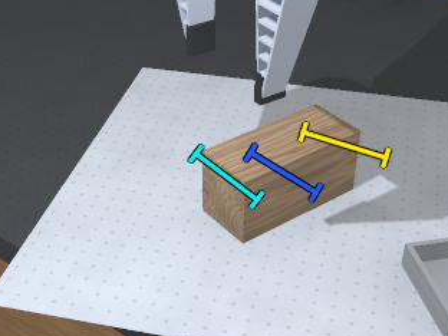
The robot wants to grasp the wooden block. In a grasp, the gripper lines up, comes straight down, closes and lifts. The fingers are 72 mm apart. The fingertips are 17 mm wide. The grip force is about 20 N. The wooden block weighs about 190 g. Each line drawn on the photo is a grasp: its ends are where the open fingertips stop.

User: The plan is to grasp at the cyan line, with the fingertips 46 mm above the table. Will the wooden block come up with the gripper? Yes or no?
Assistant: Yes
